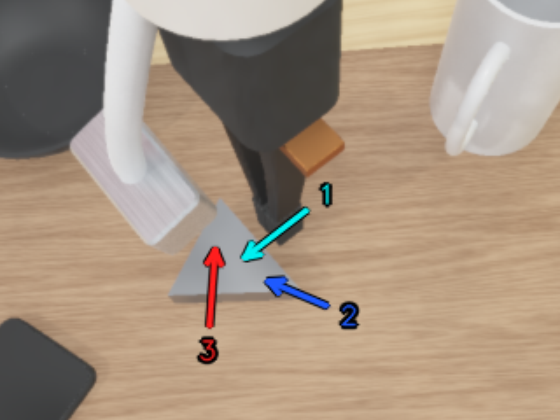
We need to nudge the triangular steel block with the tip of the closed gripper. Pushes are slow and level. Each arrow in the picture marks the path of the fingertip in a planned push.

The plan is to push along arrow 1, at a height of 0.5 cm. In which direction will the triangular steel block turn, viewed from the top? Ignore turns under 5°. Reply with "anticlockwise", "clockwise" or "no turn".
no turn

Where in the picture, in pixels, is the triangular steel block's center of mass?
[231, 265]

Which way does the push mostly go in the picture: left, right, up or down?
left

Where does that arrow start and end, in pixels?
From [306, 210] to [245, 257]
